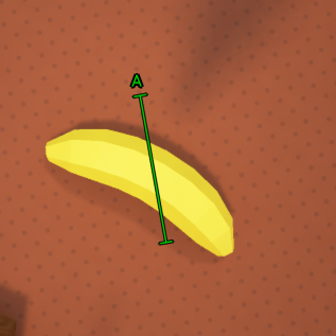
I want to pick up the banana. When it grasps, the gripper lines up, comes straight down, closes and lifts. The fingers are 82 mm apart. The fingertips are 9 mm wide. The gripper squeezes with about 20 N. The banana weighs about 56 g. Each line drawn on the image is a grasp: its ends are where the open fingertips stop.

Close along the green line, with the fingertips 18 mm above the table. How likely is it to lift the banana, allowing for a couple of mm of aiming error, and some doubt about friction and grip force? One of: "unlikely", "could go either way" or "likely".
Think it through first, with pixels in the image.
Open fingertips: (140, 95) and (166, 242)
Way in: clear.
The fingers overlap it by 9 mm from their tips.
They meet a corner or a slope.
That's too steep for friction to hold.
Answer: unlikely
